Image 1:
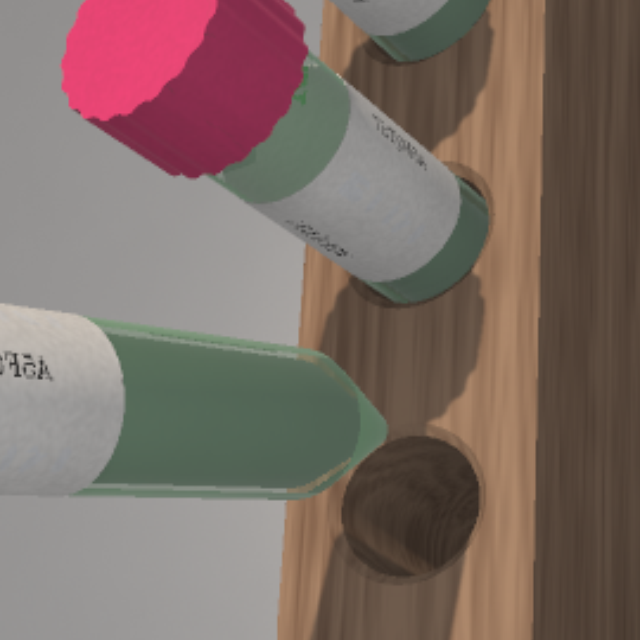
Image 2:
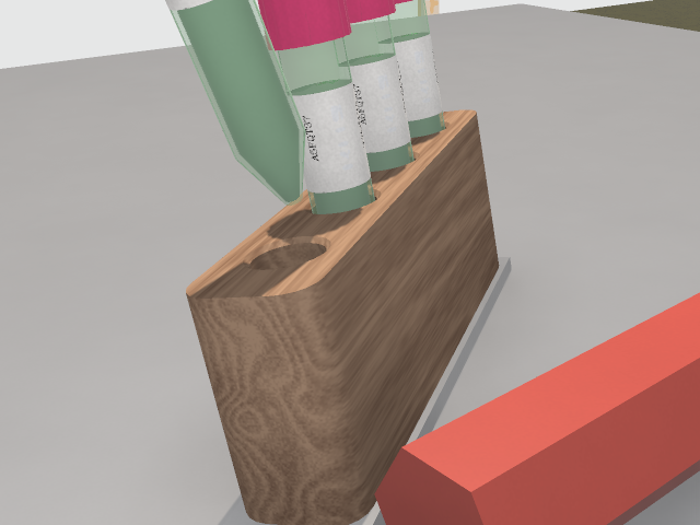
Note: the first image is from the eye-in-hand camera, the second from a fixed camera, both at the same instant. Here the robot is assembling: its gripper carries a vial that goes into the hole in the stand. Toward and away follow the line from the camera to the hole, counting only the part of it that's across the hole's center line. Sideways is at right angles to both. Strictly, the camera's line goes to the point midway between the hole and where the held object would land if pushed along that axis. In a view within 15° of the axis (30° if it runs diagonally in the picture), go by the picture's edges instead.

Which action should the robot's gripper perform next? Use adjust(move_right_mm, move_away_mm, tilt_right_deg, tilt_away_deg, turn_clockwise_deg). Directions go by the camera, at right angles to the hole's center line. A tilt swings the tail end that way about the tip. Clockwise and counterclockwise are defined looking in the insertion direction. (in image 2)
adjust(-4.1, -4.9, 9, 10, 0)
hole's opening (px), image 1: (402, 503)
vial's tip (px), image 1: (371, 430)
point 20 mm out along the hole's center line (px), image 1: (312, 460)
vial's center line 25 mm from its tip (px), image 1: (235, 419)
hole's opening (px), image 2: (286, 252)
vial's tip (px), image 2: (293, 200)
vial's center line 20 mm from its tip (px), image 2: (262, 124)
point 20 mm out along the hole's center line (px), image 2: (267, 168)
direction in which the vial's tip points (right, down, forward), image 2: [0.32, 0.81, 0.50]
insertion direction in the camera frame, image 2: [0.19, 0.92, 0.33]
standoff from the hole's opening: 10.3 mm
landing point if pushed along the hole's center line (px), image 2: (302, 242)
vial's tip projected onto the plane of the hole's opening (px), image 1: (415, 453)

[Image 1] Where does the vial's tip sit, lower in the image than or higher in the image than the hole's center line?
higher

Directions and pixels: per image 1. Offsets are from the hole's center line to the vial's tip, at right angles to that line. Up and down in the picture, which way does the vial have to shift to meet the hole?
Down

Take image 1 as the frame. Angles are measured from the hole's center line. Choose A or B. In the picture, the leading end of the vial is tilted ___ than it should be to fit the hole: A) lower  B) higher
B
